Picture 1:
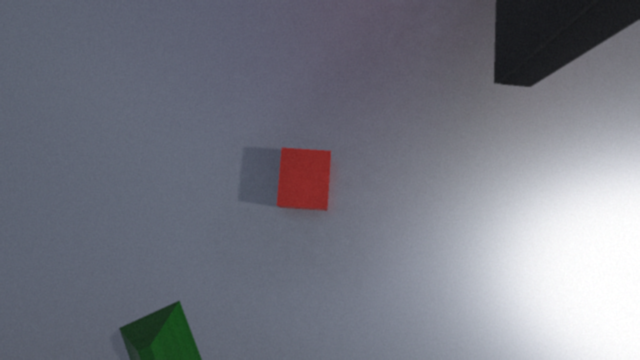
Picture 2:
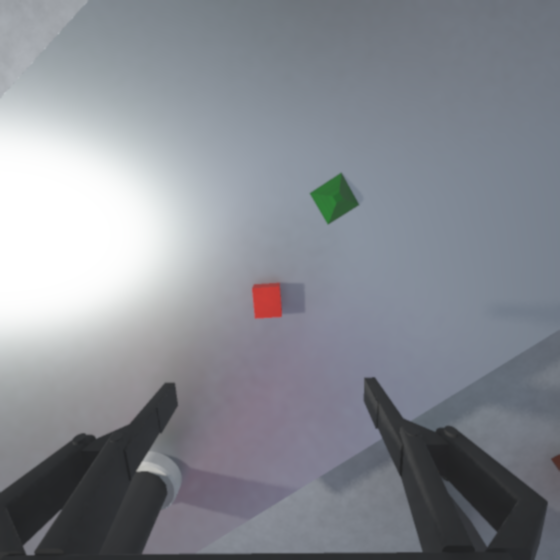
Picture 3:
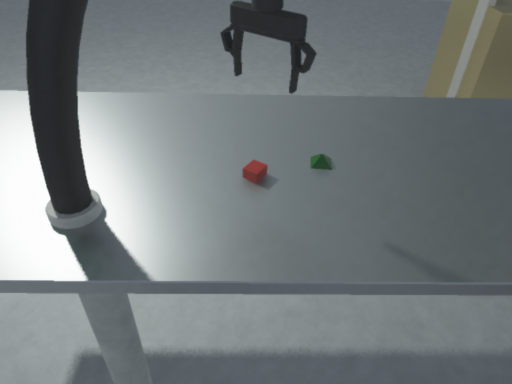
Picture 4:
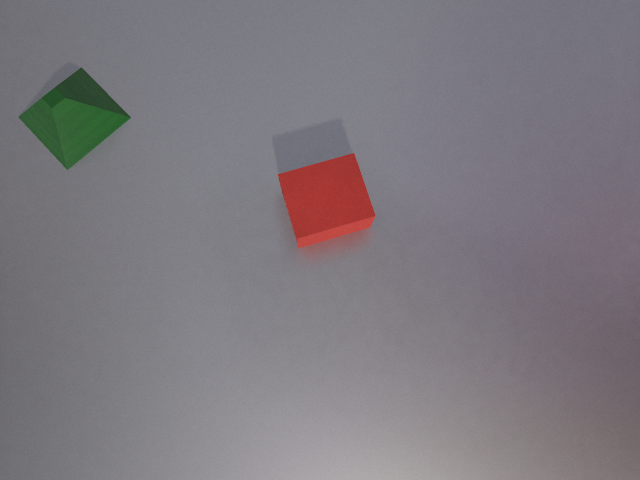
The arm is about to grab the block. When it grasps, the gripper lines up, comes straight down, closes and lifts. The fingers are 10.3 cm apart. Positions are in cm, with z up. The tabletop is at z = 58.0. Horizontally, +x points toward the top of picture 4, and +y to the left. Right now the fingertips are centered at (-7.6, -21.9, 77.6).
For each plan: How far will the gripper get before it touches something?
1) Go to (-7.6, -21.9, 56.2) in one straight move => About 19.6 cm
